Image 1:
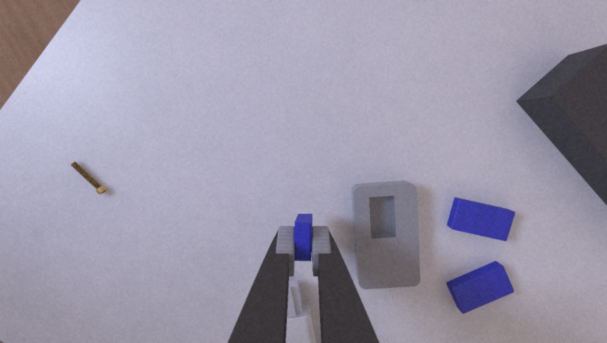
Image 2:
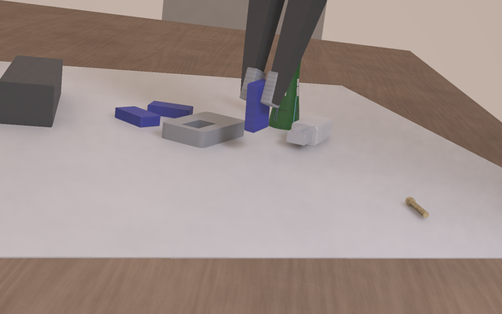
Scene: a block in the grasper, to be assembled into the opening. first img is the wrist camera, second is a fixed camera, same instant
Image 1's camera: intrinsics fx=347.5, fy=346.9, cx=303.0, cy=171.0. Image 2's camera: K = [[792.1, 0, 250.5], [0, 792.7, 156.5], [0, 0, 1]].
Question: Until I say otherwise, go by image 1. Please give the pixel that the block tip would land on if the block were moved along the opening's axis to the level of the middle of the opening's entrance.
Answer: (305, 226)
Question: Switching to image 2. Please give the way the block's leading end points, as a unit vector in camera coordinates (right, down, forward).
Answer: [-0.07, 0.93, 0.35]
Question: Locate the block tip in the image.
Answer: (256, 129)
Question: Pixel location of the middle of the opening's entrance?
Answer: (199, 124)
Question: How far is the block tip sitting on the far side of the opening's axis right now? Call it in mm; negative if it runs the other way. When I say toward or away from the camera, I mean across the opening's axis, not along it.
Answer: -16.2
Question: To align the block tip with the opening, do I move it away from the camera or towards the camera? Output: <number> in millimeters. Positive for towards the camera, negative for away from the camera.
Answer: -16.2
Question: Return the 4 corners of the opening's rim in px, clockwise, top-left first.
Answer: (181, 124), (199, 119), (216, 123), (198, 128)
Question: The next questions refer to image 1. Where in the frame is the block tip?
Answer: (305, 229)
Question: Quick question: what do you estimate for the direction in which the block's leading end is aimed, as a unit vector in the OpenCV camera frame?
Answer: [0.04, -0.01, 1.00]
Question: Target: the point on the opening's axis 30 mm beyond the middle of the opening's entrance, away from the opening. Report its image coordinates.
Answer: (397, 236)
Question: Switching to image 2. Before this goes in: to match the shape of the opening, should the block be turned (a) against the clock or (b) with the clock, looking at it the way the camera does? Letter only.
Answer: a
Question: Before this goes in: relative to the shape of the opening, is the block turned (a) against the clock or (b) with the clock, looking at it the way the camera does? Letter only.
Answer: b
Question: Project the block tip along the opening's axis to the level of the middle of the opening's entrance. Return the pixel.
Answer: (255, 136)
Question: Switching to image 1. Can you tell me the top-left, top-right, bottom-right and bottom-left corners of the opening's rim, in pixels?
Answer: (368, 197), (394, 195), (396, 237), (371, 238)
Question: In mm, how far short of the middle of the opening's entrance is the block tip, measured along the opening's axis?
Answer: 4.5 mm
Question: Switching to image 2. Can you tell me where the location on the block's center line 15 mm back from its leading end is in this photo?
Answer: (258, 104)
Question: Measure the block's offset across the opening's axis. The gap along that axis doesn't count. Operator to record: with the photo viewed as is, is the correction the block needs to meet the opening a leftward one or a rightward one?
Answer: Leftward
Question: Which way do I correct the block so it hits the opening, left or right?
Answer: left
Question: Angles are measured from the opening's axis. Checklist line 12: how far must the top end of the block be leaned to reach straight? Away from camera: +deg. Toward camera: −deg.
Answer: 5.9°
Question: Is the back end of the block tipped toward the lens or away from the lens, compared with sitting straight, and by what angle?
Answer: Toward the lens, 5.9°
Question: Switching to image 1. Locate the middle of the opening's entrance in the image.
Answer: (382, 217)
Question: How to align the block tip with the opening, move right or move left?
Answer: right
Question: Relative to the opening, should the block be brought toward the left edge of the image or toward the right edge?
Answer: It should be brought toward the right edge.
